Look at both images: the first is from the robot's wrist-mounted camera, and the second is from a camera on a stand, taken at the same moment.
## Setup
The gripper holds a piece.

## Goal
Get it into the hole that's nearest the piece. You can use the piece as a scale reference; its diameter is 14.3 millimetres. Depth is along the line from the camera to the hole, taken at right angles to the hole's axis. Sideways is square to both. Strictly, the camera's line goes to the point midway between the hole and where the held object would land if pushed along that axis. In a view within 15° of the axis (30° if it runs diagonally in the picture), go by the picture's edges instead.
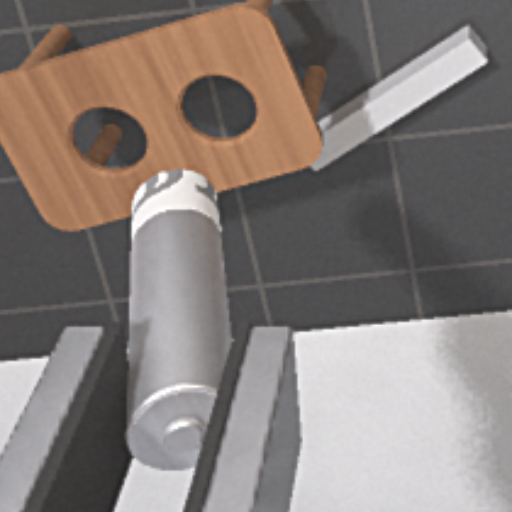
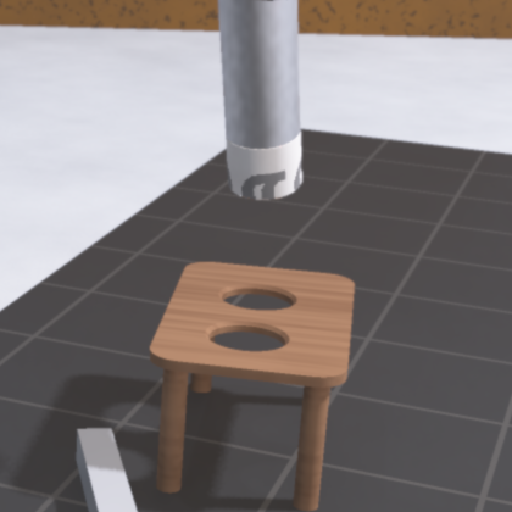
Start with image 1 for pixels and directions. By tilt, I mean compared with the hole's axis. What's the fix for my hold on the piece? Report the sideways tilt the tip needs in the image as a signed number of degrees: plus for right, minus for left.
15°

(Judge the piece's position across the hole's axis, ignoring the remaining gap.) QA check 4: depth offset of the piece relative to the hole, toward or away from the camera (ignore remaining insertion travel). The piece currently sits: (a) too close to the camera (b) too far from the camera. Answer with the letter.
a

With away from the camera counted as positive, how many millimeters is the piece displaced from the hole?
-1 mm

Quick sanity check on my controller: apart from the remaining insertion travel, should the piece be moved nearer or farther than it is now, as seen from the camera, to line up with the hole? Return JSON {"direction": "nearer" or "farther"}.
{"direction": "farther"}
